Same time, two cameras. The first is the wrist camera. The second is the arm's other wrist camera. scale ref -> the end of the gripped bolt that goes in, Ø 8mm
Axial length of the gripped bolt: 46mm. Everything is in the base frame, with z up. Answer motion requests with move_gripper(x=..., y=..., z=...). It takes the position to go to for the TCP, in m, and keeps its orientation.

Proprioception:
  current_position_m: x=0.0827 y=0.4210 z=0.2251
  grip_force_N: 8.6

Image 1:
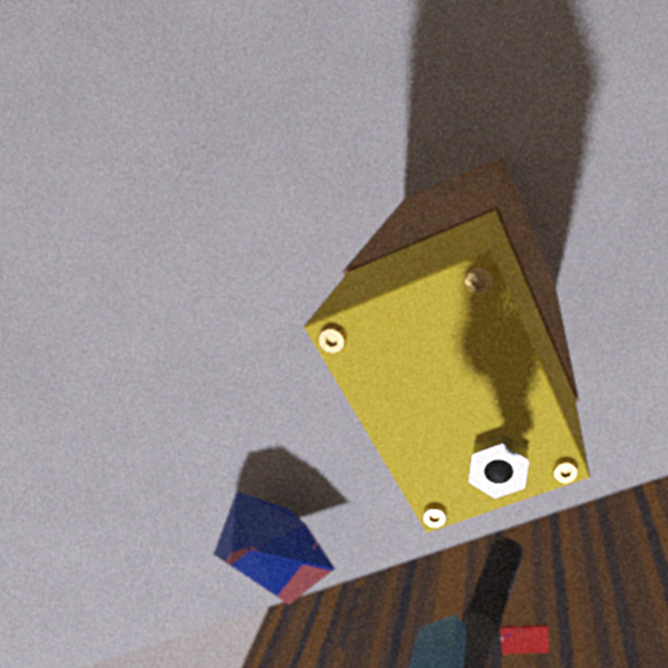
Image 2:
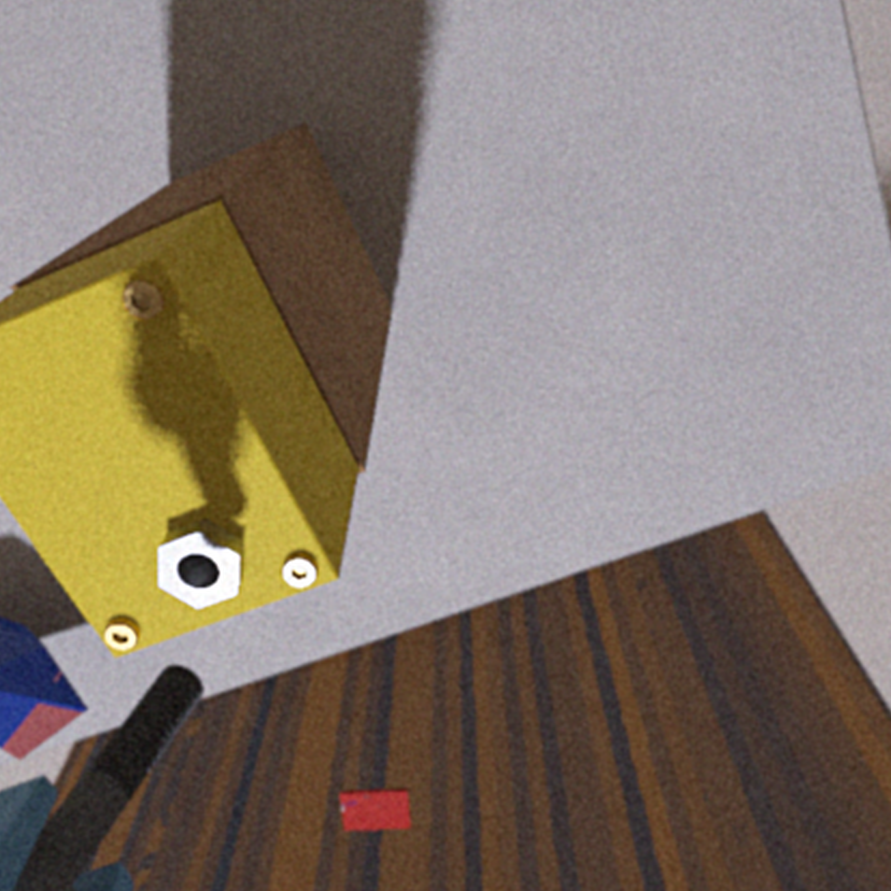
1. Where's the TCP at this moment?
x=0.0827 y=0.4210 z=0.2251

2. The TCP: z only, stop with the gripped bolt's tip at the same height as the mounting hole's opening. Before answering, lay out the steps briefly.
Now at x=0.0827 y=0.4210 z=0.2251
Move by x=0.0000 y=0.0000 z=-0.0230
x: 0.0827 + 0.0000 = 0.0827
y: 0.4210 + 0.0000 = 0.4210
z: 0.2251 - 0.0230 = 0.2021
Answer: move_gripper(x=0.0827, y=0.4210, z=0.2021)
